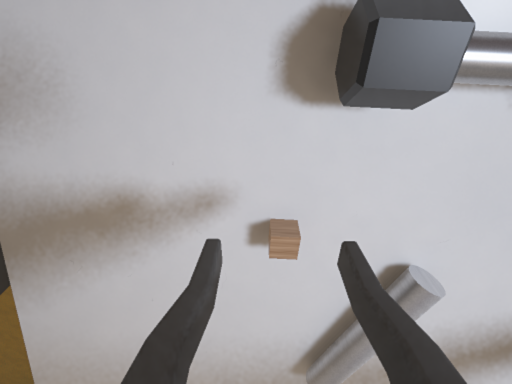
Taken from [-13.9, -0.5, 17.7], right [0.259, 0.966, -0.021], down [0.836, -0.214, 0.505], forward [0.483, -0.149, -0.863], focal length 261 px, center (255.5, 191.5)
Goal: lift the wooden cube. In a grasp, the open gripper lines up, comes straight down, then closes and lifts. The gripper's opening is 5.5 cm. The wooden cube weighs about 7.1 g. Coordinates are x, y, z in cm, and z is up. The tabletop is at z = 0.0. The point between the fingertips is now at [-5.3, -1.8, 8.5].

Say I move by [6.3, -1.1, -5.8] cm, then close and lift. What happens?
The fingers miss it, and close on air.

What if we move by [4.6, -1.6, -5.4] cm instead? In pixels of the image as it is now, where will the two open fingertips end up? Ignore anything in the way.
[230, 248] and [304, 250]

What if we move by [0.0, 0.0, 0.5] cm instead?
[220, 259] and [342, 262]
